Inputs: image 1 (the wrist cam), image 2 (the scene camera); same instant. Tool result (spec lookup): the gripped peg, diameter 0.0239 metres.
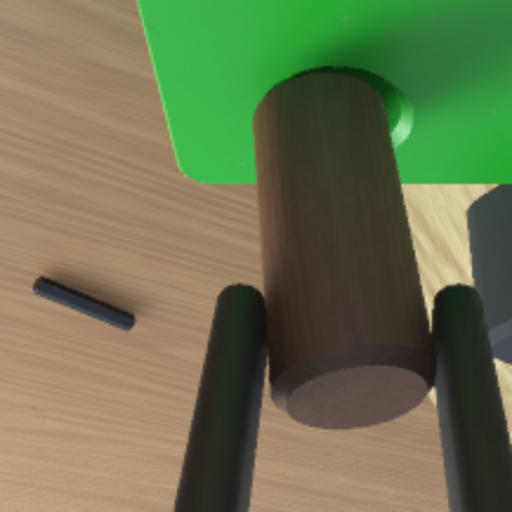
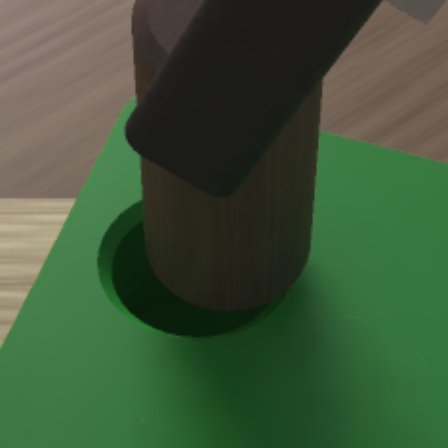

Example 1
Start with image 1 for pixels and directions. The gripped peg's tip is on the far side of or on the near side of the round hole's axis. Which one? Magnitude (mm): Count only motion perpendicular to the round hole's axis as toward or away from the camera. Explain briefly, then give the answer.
Image 1: tip at [318, 111], round hole at [335, 119]
Image 2: tip at [227, 246], round hole at [195, 261]
Let g be the gap along the axis, d the offset away from image 1's camera, and s the offset to the right in image 1
s ≈ -3.3 mm
In image 1 it looks -1.3 mm out along the axis: 0.77 g + 0.64 d + 0.01 s = -1.3
In image 2 it looks 4.6 mm across the axis (right is positive): -0.94 d - 0.35 s = 4.6
Solving: g = 1.4 mm, d = -3.7 mm
Answer: 3.7 mm to the near side

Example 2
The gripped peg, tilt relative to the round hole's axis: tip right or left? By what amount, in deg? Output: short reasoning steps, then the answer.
Tip at [318, 111]
50 mm back along its center line: [354, 374]
If it were straight, that would be at [307, 380]
The difference has a component of 46.0 px right
At about 7.05 px/mm, that's 46.0 / 7.05 = 6.5 mm
Its rear end leans asin(6.5 / 50) = 7° that way, so its tip points left
Answer: 7 degrees left

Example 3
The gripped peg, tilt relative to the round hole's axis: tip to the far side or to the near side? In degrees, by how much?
1 degree to the far side
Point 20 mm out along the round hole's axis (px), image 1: [334, 209]
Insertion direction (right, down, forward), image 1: [0.01, -0.73, 0.68]
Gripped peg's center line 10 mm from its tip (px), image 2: [228, 208]
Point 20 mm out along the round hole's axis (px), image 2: [198, 168]
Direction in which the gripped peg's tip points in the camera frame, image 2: [0.03, 0.50, 0.87]
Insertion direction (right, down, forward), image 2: [0.00, 0.60, 0.80]
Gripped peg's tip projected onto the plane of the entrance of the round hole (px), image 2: [227, 253]
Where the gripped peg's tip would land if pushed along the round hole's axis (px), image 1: [318, 105]

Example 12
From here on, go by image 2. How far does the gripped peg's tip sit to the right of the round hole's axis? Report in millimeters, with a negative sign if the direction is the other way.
+4.6

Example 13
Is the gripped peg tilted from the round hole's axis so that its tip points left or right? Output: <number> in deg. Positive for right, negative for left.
+1
